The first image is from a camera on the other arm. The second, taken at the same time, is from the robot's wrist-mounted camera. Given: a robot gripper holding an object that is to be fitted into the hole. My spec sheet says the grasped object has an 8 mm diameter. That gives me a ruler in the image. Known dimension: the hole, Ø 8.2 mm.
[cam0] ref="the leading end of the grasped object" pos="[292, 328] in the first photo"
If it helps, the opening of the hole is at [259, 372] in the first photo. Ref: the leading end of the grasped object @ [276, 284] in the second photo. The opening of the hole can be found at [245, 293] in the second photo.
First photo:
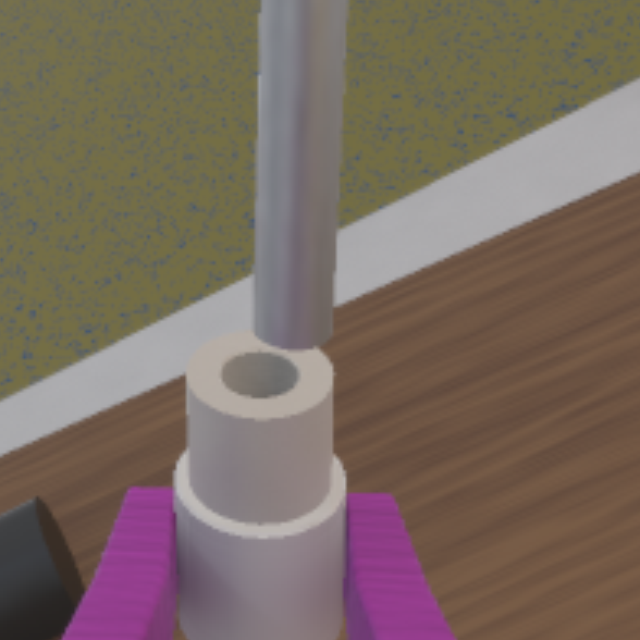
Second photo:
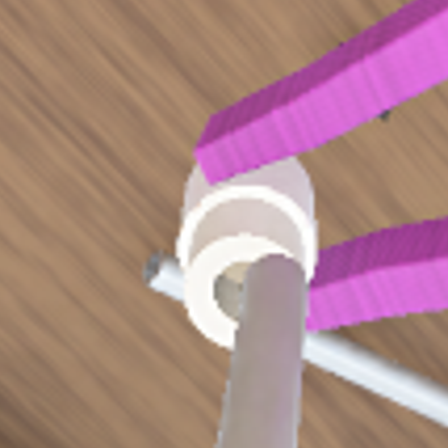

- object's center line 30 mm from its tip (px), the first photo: [302, 46]
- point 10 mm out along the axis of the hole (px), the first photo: [259, 290]
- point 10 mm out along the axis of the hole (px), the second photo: [243, 327]
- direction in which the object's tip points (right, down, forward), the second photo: [0.12, -0.21, 0.97]
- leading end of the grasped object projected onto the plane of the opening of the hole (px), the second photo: [276, 253]
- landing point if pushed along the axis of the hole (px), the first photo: [291, 407]
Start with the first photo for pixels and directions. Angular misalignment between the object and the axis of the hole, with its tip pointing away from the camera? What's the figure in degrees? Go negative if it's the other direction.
-2
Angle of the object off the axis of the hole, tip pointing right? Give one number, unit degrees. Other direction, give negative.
-1
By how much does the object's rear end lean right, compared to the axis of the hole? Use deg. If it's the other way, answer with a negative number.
+1
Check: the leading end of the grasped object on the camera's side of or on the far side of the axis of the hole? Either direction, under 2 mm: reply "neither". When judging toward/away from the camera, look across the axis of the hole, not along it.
camera's side
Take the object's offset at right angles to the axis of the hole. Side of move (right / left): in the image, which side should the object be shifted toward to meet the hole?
Left
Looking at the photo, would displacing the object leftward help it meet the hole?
Yes
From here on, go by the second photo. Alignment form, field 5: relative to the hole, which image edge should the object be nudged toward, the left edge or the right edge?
Left edge
